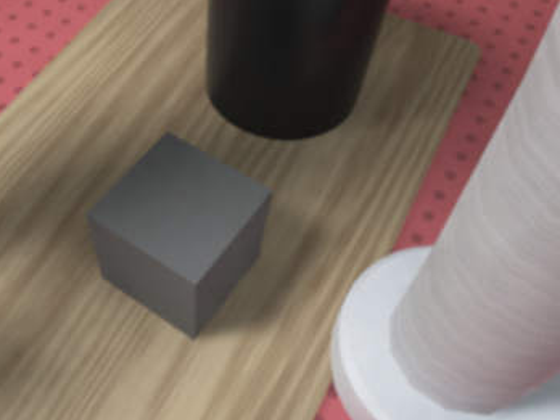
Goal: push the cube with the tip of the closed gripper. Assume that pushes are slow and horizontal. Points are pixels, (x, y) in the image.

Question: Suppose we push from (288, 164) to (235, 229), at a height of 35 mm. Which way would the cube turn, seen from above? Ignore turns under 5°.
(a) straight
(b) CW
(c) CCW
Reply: b

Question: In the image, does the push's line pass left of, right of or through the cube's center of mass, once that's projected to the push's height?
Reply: Right of it

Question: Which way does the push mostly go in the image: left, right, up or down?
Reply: down
